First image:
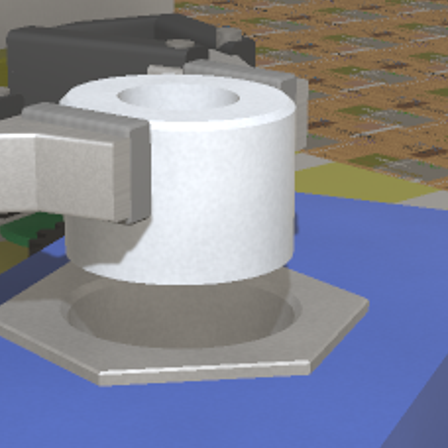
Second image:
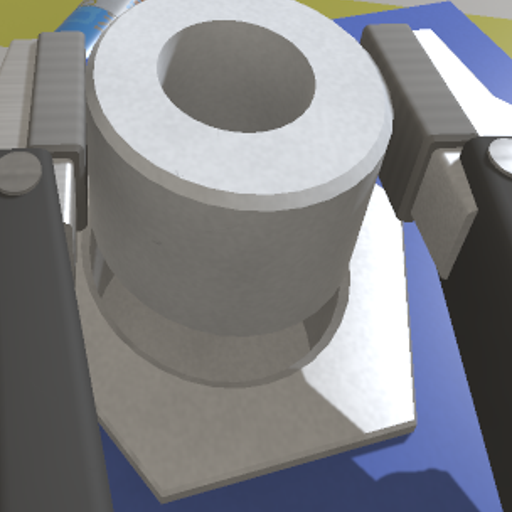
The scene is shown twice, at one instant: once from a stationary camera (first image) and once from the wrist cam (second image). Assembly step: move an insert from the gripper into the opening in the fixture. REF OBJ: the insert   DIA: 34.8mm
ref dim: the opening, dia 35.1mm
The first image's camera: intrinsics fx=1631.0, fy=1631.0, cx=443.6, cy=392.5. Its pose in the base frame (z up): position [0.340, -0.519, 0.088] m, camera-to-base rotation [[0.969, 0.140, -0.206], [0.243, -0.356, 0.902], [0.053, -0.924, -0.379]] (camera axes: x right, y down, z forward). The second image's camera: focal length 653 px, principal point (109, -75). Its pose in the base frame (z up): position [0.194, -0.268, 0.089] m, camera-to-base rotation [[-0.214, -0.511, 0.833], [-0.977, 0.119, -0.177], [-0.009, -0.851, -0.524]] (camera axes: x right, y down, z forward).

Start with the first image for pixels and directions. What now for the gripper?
It's lined up and straight, so slide it straight in.
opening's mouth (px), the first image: (182, 306)
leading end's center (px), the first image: (180, 248)
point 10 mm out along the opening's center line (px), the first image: (181, 245)
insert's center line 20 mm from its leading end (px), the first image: (179, 121)
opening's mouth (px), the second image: (212, 240)
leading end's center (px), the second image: (218, 199)
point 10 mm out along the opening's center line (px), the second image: (217, 195)
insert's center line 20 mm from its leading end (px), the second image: (231, 93)
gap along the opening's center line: 9 mm
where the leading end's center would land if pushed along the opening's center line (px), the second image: (213, 241)
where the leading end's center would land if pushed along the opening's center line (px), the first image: (181, 306)
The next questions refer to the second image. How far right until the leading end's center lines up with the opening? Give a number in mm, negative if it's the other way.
0
